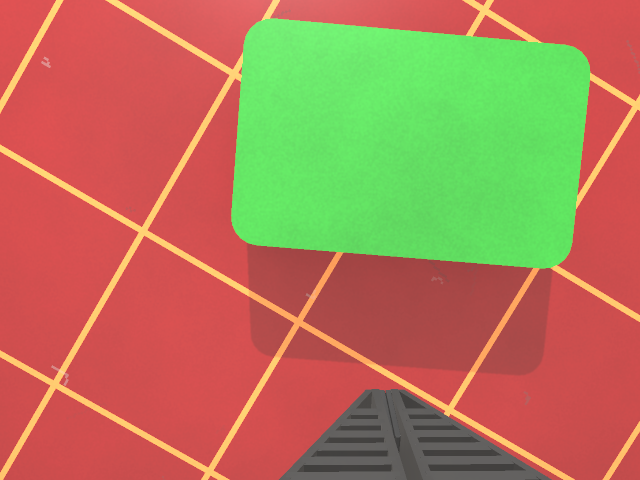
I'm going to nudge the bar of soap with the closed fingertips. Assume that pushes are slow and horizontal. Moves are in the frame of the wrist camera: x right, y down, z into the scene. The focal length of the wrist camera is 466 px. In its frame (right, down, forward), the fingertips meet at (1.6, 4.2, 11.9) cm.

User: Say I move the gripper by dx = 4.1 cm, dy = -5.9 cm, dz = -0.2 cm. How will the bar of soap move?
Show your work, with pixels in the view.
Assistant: The push goes from (383, 405) to (548, 172).
In the view, it goes mostly up.
The center of mass is at (400, 152). Projected to the push's height, it's at (406, 148).
The push's line passes right of the center of mass.
Pushing up, right of the center of mass, turns it counterclockwise.
Answer: It slides, and turns counterclockwise by about 30° (seen from above).
